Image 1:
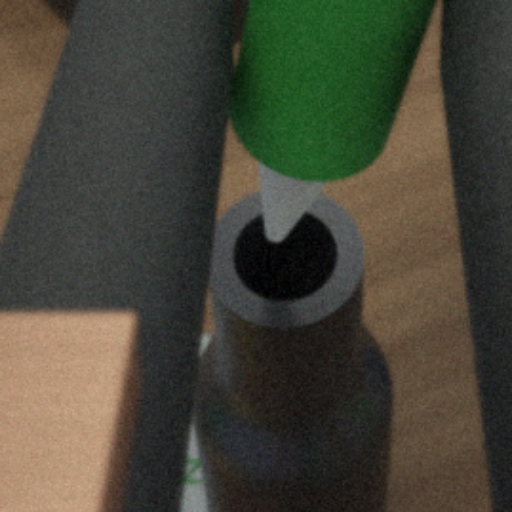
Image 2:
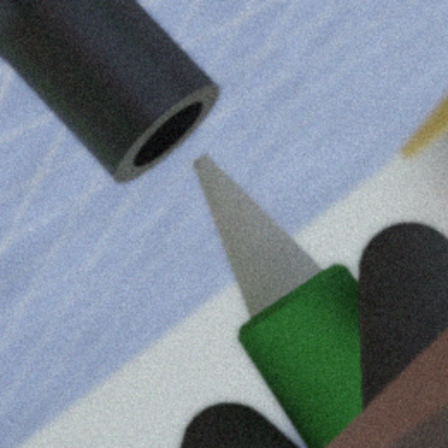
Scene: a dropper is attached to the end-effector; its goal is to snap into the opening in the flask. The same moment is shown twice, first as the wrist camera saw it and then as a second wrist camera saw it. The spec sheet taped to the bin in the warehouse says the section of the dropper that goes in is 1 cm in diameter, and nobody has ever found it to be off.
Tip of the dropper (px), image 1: (275, 233)
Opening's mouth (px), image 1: (285, 253)
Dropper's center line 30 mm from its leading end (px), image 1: (332, 34)
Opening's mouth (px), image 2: (168, 134)
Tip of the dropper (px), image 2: (199, 158)
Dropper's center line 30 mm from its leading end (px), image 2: (345, 384)
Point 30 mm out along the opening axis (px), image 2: (349, 327)
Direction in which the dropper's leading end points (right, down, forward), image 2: [-0.55, -0.82, 0.14]
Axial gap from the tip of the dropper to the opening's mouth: 5 mm
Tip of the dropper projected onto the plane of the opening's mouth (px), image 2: (172, 129)
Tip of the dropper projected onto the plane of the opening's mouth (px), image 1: (276, 257)

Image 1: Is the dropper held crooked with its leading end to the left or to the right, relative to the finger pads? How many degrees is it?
Left, 11°

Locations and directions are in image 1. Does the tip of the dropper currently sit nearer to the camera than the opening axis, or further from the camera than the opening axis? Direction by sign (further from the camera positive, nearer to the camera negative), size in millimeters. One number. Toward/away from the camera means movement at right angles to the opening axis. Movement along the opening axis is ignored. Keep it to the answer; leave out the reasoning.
0

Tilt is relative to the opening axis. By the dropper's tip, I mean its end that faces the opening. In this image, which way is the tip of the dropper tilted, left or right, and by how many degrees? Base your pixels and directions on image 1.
Left, 11 degrees

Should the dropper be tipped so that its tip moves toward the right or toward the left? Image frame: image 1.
Its tip should move toward the right.

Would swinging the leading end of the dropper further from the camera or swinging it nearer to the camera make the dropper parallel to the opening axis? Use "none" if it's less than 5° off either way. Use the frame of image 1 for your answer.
none

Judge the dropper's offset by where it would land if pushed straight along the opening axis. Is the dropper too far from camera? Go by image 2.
No

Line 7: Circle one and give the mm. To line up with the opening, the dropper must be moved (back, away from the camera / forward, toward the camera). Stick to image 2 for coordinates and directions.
Back, away from the camera, 1 mm

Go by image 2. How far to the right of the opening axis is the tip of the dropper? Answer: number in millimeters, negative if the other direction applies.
1

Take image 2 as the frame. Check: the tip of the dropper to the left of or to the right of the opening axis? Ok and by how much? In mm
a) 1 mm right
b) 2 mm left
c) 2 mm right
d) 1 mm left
a

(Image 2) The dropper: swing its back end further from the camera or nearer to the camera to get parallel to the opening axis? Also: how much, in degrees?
Nearer, 5°
